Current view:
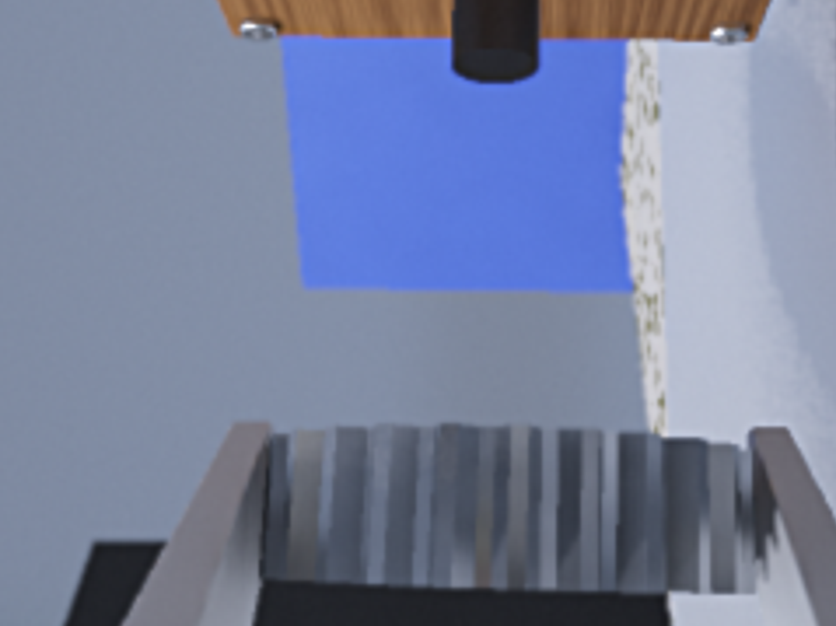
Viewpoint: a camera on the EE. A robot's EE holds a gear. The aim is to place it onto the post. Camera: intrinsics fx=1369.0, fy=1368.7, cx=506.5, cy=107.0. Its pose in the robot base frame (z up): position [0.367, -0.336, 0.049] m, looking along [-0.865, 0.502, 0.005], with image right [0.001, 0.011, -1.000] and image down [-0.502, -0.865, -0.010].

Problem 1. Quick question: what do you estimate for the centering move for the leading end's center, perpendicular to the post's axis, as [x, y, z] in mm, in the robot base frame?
[10.0, -1.4, 2.6]
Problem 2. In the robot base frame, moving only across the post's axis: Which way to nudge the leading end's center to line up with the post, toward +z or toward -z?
+z
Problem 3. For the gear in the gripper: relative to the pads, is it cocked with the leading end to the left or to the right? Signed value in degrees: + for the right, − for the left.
1.0
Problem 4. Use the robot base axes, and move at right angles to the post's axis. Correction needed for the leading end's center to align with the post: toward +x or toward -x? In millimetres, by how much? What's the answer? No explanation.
10 mm +x
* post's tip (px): (495, 67)
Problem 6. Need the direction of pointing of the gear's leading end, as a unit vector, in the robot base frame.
[0.20, 0.98, -0.02]
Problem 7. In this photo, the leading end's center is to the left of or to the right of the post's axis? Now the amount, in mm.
3 mm right
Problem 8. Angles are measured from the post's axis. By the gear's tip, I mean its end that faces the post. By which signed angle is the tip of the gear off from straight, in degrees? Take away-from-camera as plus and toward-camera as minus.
-3.7°
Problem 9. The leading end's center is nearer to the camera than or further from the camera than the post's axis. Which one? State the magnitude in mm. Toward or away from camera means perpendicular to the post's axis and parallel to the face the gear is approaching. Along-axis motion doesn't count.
10 mm further
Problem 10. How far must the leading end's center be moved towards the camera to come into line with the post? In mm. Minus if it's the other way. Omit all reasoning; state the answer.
10
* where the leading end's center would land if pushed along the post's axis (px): (514, 97)
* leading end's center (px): (511, 448)
